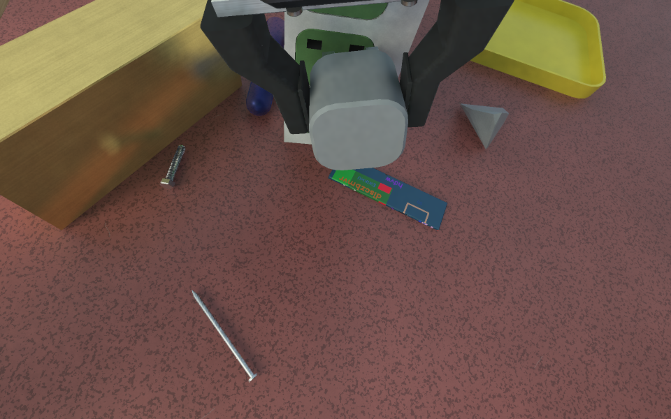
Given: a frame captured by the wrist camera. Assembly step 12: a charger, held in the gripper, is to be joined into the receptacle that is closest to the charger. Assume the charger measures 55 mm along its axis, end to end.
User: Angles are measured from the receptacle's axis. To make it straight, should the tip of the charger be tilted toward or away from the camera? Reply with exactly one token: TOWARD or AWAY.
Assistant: TOWARD
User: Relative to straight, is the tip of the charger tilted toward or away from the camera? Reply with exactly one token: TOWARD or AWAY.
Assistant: AWAY
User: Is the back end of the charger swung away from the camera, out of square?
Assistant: No
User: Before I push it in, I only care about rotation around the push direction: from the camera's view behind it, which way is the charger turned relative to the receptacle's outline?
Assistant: Counterclockwise
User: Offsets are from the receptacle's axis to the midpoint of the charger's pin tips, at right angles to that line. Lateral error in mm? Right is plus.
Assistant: 10 mm
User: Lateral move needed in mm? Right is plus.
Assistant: -10 mm
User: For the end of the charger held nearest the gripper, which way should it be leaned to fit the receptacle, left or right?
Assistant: left
